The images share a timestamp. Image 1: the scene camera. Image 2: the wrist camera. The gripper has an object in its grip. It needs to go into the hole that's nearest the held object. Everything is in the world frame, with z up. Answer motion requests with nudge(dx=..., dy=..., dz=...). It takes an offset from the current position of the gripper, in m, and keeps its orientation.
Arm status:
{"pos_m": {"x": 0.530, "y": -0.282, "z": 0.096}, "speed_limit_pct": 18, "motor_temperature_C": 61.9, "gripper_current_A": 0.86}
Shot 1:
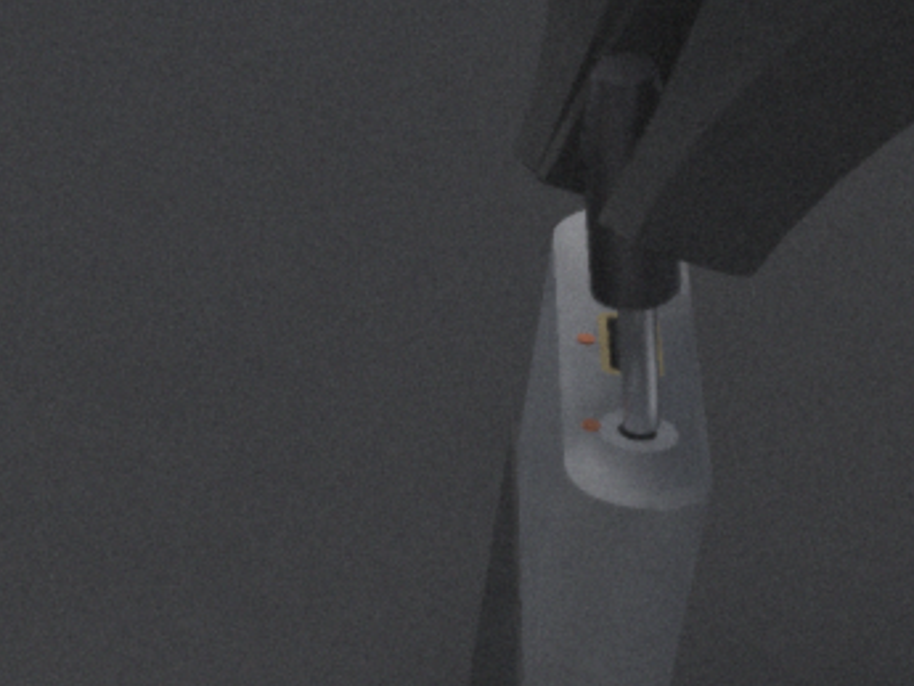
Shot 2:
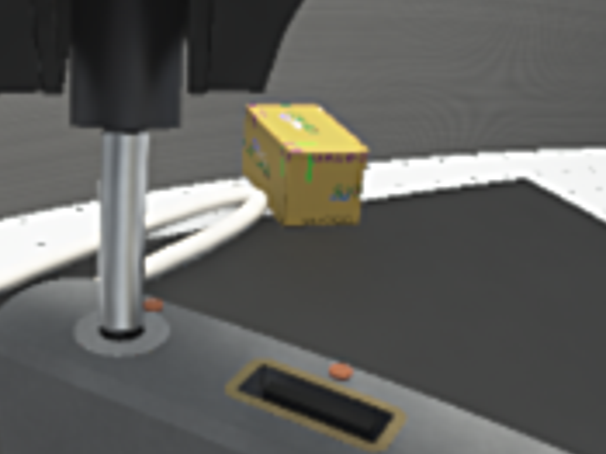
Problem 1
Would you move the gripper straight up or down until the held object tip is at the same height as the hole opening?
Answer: nudge(dx=0.000, dy=0.000, dz=0.000)

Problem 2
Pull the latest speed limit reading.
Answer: 18%

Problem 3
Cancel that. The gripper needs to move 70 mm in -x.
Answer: nudge(dx=-0.070, dy=0.000, dz=0.000)
